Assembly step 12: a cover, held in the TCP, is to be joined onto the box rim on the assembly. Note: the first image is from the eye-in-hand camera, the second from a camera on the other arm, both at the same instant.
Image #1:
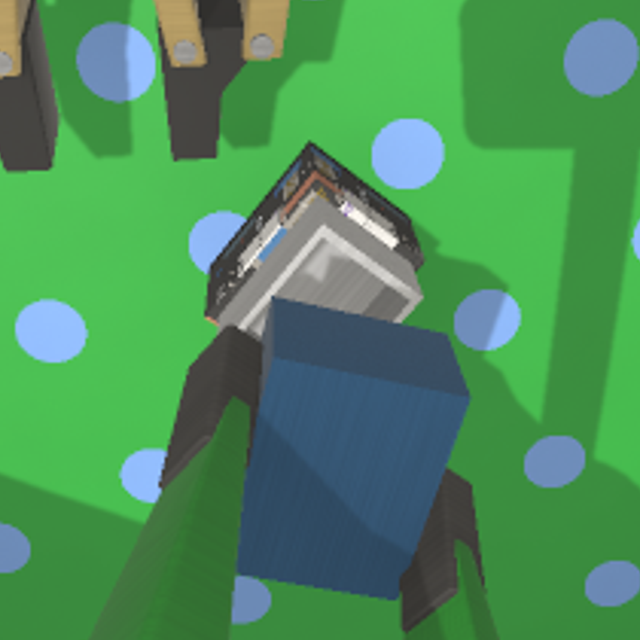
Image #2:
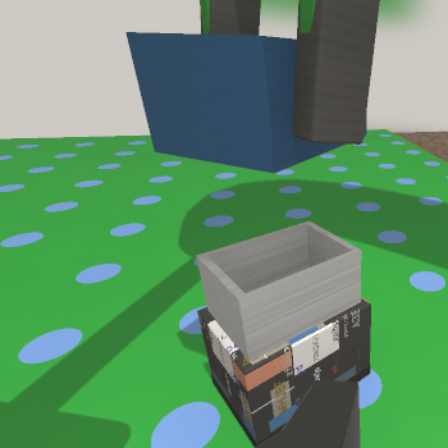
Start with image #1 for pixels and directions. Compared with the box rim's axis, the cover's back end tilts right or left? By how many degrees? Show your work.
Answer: Leading end at x=330, y=414
20 mm back along its center line: x=337, y=471
If it were straight, that would be at x=337, y=472
The difference has a component of 0.3 px left
At about 5.63 px/mm, that's 0.3 / 5.63 = 0.1 mm
Its back end leans asin(0.1 / 20) = 0° that way
Final answer: 0°

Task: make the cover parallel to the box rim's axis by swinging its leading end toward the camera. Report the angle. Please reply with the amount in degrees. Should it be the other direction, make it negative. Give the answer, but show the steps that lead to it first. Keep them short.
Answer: Leading end at x=330, y=414
20 mm back along its center line: x=337, y=471
If it were straight, that would be at x=337, y=472
The difference has a component of 0.3 px toward the camera
At about 4.7 px/mm, that's 0.3 / 4.7 = 0.1 mm
Its back end leans asin(0.1 / 20) = 0° that way
Final answer: 0

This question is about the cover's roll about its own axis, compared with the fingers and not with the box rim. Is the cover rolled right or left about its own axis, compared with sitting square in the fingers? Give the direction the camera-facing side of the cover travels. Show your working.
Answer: Across its leading end, its midline runs from x=245, y=397 to x=413, y=430
Square in the fingers, that would run from x=260, y=368 to x=396, y=458
So it's rolled about 24° left
Final answer: Left

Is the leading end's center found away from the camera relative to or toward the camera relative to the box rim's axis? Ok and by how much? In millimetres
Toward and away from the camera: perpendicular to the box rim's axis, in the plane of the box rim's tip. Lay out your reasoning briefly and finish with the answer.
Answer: Image #1: leading end at x=330, y=414, box rim at x=318, y=326
Image #2: leading end at x=274, y=143, box rim at x=281, y=252
Let g be the gap along the axis, d the offset away from image #1's camera, and s the offset to the right in image #1
s ≈ 0.2 mm
In image #1 it looks 17.4 mm out along the axis: 0.44 g + 0.9 d = 17.4
In image #2 it looks 29.5 mm out along the axis: 0.88 g + 0.45 d + 0.15 s = 29.5
Solving: g = 31.5 mm, d = 3.9 mm
Final answer: Away, 3.9 mm

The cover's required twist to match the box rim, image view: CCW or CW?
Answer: CW
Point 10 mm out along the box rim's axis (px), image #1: x=321, y=346
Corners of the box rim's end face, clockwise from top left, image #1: x=322, y=224, x=423, y=297, x=315, y=419, x=215, y=354
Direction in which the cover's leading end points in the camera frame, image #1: [-0.07, -0.43, 0.90]
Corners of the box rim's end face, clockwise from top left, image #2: x=196, y=255, x=309, y=220, x=361, y=250, x=238, y=300
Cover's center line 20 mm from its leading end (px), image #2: x=267, y=62
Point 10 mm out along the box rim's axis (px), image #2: x=278, y=222
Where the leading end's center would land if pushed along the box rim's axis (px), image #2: x=284, y=246
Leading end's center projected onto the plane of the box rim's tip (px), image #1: x=321, y=342
